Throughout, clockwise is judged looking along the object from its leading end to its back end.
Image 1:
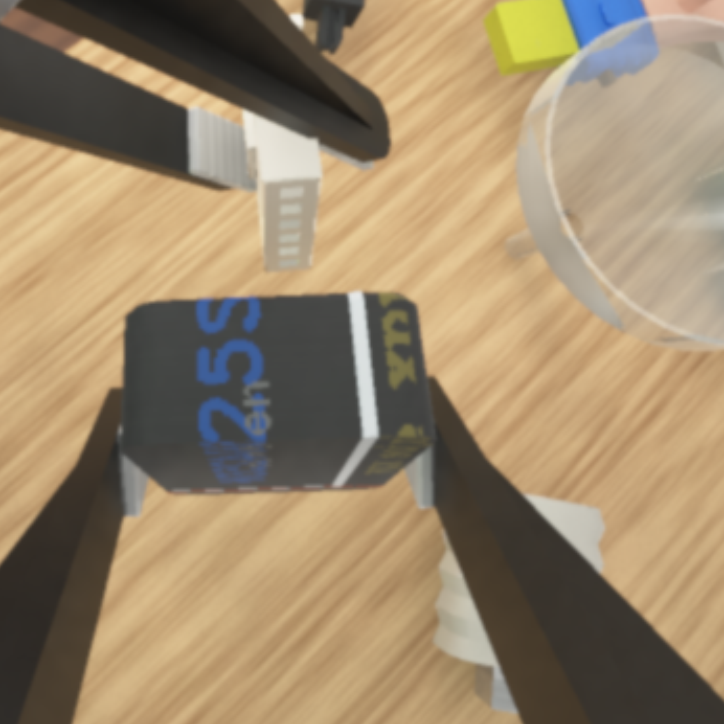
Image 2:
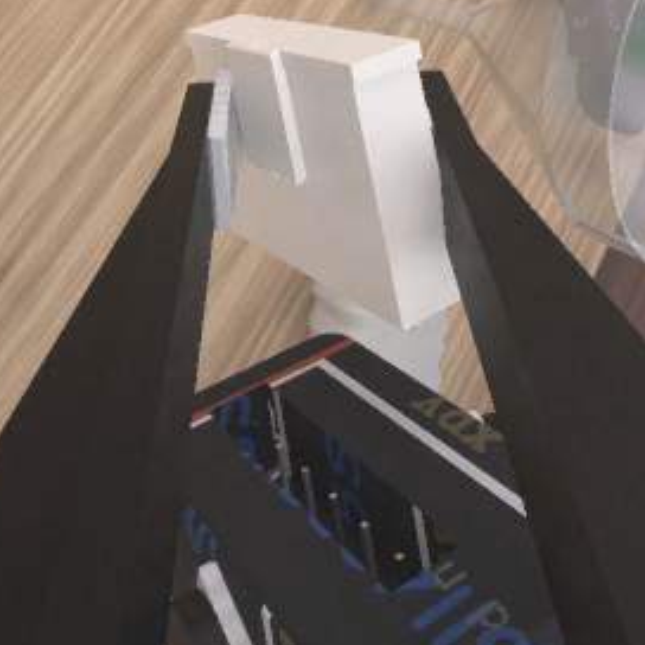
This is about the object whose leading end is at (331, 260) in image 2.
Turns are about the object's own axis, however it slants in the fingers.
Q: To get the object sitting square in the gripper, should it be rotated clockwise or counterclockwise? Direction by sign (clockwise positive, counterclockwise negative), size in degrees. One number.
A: -32

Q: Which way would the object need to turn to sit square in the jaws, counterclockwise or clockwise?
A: counterclockwise

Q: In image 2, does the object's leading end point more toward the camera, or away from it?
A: away

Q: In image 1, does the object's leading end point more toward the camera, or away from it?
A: toward
